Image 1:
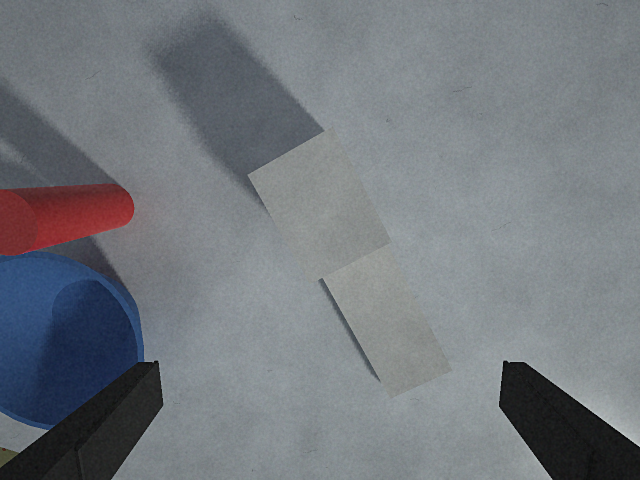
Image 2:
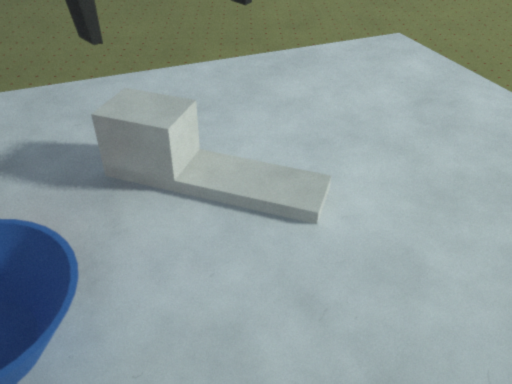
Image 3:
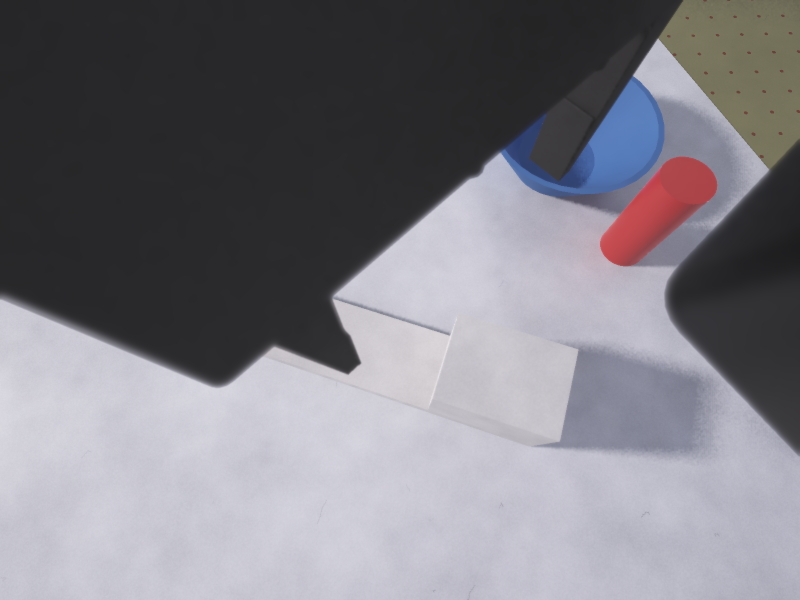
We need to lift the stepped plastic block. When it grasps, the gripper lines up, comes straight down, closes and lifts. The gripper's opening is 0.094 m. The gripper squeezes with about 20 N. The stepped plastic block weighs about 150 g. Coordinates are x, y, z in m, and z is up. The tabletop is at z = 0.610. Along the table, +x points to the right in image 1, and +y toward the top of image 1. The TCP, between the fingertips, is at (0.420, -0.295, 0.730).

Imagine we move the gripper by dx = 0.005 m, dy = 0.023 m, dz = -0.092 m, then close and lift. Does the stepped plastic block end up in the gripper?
Yes.

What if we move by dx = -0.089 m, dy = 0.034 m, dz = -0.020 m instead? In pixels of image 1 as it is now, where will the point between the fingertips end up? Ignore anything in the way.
(51, 247)

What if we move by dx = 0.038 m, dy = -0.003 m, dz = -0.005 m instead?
(460, 384)

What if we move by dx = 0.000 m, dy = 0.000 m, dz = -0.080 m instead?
(328, 287)

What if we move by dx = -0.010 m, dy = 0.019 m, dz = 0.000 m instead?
(291, 317)

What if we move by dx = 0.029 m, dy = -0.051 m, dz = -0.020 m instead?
(409, 477)

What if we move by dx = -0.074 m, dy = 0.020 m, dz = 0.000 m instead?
(55, 314)
